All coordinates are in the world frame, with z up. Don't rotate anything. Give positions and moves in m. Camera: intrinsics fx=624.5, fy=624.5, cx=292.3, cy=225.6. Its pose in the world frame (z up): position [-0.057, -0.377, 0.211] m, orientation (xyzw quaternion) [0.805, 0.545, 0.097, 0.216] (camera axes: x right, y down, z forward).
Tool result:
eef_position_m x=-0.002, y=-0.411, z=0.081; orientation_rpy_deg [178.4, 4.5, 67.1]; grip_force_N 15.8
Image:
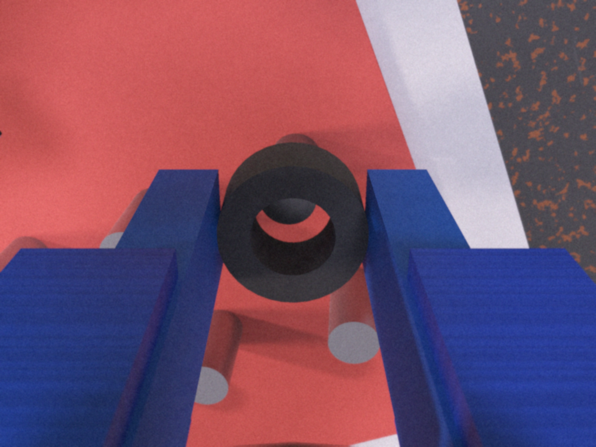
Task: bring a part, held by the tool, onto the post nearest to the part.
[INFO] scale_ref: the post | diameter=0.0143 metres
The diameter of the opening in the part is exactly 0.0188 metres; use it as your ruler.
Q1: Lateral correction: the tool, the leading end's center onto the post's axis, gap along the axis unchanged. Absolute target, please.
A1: x=-0.004, y=-0.412, z=0.081
